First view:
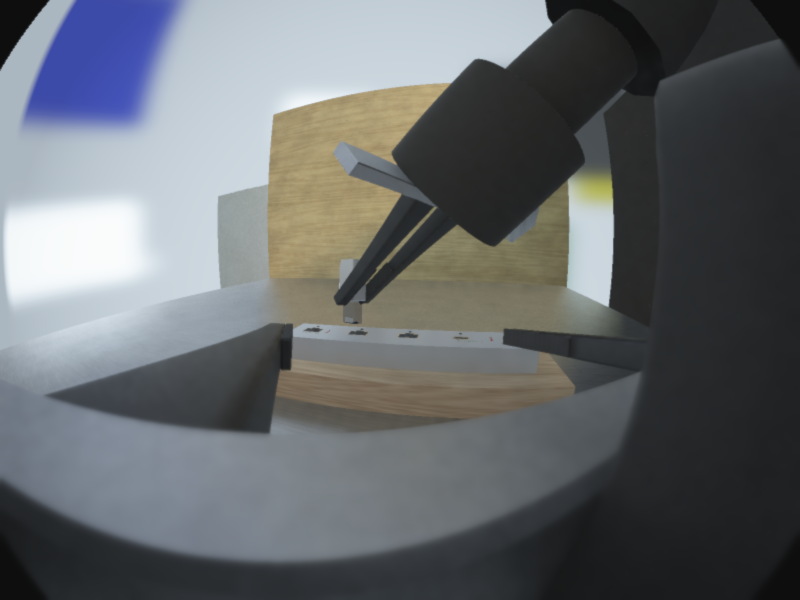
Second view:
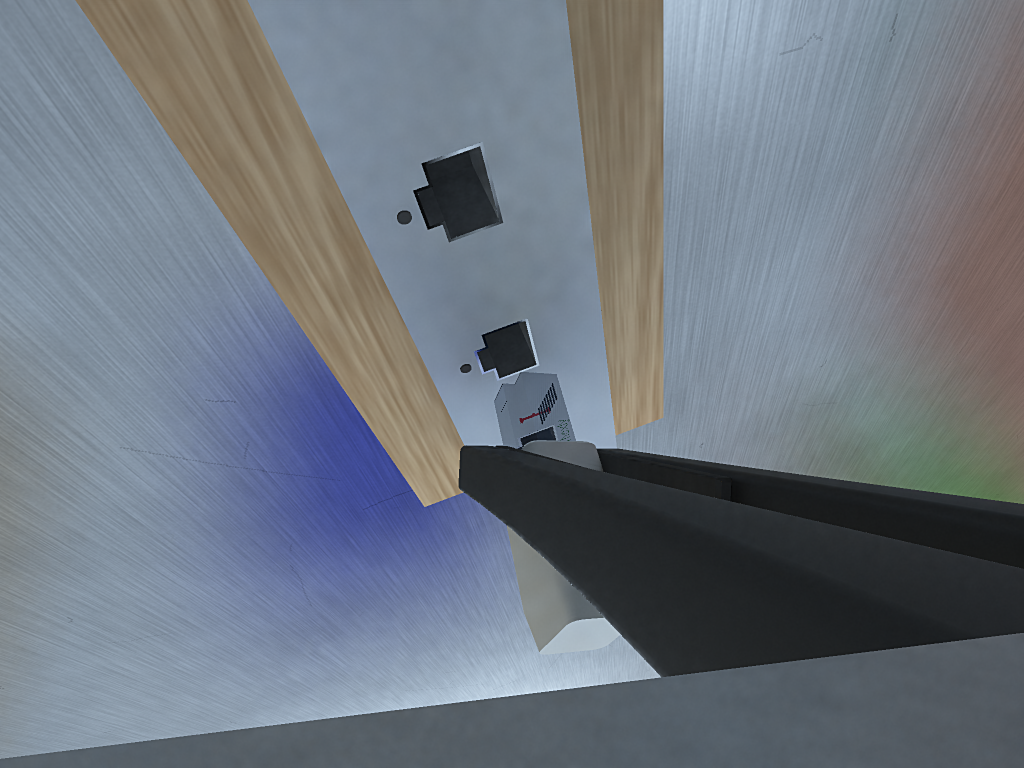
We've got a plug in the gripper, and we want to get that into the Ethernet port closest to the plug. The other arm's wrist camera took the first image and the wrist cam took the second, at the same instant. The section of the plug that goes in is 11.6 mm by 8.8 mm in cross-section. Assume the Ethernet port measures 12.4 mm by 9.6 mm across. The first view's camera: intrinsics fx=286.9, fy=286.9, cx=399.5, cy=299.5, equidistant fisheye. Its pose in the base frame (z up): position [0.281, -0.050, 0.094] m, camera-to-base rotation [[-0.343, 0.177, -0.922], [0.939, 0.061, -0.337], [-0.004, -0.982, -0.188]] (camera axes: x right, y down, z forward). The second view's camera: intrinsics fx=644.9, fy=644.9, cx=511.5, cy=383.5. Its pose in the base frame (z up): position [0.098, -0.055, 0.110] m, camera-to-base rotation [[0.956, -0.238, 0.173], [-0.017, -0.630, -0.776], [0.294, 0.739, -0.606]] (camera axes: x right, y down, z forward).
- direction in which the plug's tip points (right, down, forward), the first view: [-0.02, 1.00, 0.07]
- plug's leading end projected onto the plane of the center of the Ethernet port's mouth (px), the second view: (515, 364)
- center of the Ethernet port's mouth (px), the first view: (358, 333)
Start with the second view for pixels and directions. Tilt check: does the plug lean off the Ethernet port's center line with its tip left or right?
right
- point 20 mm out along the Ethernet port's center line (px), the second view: (548, 440)
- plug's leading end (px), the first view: (352, 322)
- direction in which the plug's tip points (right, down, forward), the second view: [-0.18, -0.77, 0.61]
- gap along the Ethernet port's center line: 7 mm
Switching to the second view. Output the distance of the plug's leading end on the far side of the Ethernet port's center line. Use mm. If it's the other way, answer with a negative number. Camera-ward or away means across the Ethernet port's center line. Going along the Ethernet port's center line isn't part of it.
4
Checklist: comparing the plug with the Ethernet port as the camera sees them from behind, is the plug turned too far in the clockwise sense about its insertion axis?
Yes
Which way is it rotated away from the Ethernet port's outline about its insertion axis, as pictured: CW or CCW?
CW
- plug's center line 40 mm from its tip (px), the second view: (584, 620)
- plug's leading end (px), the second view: (527, 393)
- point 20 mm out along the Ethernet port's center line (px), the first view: (357, 304)
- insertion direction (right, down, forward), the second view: [-0.29, -0.74, 0.61]
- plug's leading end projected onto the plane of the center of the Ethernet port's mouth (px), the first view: (352, 332)
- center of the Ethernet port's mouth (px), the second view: (511, 350)
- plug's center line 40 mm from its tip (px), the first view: (352, 262)
